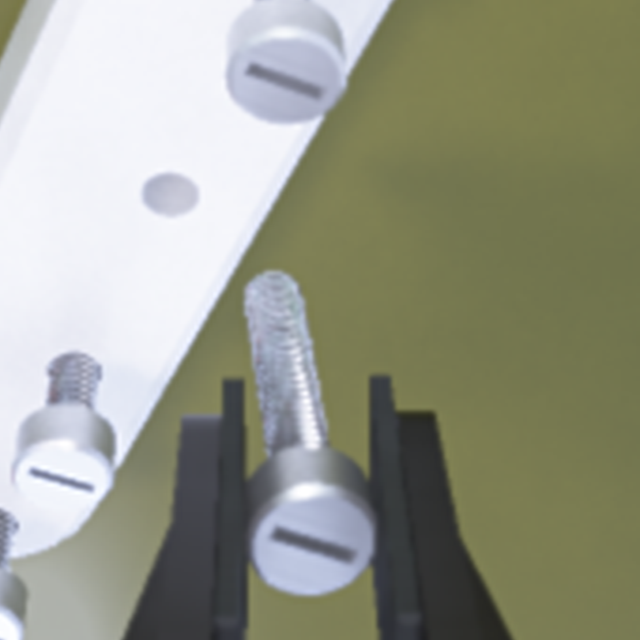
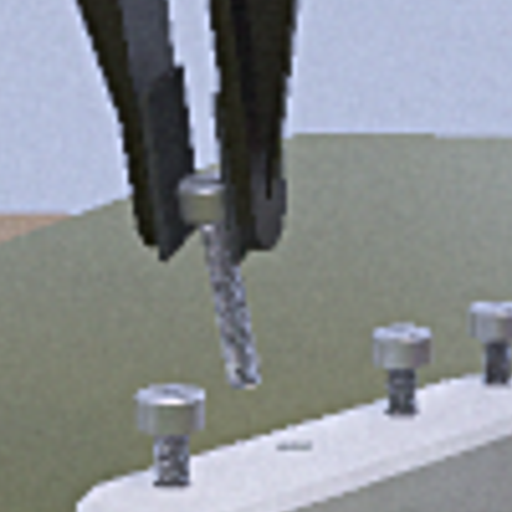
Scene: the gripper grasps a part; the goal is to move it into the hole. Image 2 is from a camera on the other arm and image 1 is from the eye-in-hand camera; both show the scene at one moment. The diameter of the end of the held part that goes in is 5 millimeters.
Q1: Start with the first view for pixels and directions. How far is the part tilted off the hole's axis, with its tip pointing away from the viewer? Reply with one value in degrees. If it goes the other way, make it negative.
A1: 12
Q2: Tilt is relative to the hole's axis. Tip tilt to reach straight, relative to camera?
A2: 12° toward the camera.
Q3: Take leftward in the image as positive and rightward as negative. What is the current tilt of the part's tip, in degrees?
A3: 4°
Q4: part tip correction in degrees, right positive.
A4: 4
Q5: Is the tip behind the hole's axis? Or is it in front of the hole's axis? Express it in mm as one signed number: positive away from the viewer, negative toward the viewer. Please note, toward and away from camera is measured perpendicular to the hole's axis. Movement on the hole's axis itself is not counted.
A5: 4
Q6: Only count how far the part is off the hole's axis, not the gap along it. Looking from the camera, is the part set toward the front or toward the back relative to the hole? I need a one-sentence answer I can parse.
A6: It is set toward the back.
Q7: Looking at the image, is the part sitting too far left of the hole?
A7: No
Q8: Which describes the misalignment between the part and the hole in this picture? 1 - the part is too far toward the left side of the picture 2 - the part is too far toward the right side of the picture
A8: 2
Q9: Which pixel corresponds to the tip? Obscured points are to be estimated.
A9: [272, 294]
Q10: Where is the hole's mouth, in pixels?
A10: [170, 195]
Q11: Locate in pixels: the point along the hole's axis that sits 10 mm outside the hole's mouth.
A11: [165, 272]
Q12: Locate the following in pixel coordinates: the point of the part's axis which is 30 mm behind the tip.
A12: [310, 523]
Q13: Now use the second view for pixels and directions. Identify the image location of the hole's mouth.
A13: [294, 446]
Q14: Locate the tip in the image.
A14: [245, 382]
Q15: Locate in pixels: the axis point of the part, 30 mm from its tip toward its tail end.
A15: [210, 195]
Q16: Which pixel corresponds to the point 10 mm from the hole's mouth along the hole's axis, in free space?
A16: [293, 380]
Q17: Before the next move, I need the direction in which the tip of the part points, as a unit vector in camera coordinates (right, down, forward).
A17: [0.21, 0.91, 0.35]
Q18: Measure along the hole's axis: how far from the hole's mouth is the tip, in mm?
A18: 8 mm
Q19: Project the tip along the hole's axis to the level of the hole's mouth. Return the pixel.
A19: [246, 434]
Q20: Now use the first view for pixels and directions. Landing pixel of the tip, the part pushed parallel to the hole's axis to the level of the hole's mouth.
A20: [271, 232]
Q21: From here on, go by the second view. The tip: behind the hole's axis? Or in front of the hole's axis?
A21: behind
